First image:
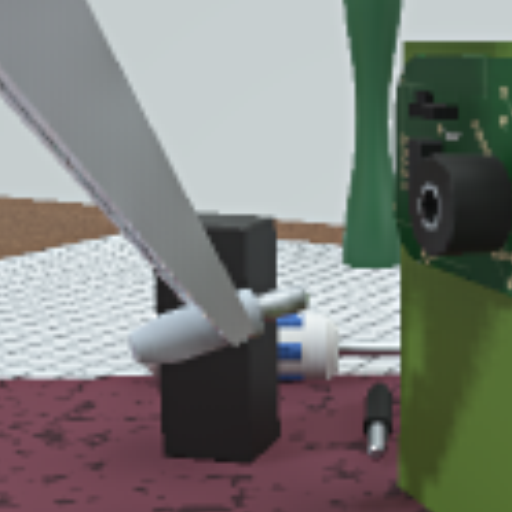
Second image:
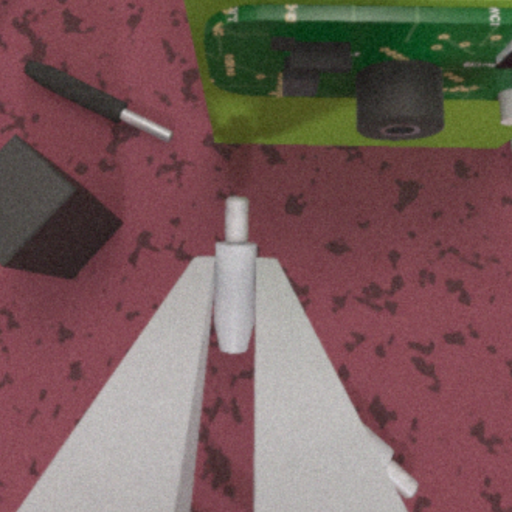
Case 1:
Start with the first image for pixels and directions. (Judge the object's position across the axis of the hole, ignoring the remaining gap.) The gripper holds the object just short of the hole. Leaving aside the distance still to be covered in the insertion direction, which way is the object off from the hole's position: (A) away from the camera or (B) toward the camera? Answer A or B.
A

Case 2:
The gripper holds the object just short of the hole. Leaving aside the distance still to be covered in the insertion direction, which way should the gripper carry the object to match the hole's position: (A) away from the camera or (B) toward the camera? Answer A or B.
B

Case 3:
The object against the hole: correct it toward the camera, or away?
toward the camera

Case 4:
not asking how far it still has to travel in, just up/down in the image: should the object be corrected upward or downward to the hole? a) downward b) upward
b

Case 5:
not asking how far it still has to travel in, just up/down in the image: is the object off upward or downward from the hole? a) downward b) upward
a

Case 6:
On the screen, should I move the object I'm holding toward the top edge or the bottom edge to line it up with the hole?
top

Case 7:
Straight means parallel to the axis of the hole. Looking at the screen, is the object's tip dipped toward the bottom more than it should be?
No

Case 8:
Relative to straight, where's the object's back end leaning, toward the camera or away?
It's leaning away from the camera.

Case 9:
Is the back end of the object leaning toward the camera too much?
No

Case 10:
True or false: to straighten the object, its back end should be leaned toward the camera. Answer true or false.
true
